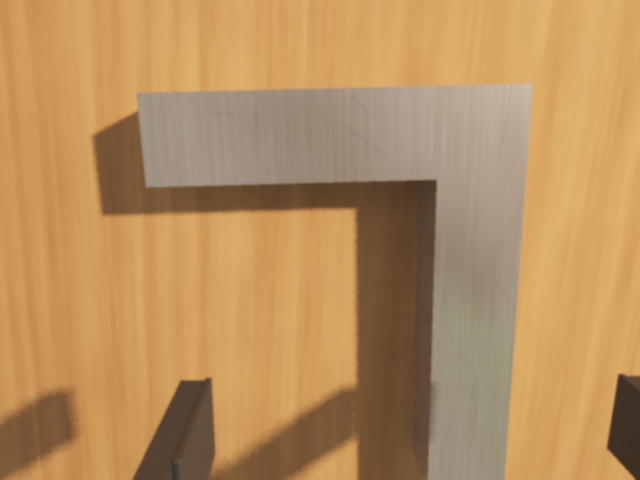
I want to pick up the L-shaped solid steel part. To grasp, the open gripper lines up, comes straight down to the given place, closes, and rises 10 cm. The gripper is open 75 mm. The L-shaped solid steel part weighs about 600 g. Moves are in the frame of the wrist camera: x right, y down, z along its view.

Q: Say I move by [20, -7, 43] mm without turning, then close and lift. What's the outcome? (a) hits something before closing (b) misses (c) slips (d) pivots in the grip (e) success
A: e

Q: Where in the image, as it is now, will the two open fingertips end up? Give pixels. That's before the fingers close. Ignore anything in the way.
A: [319, 333] and [591, 331]

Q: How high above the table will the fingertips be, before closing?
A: 11 mm
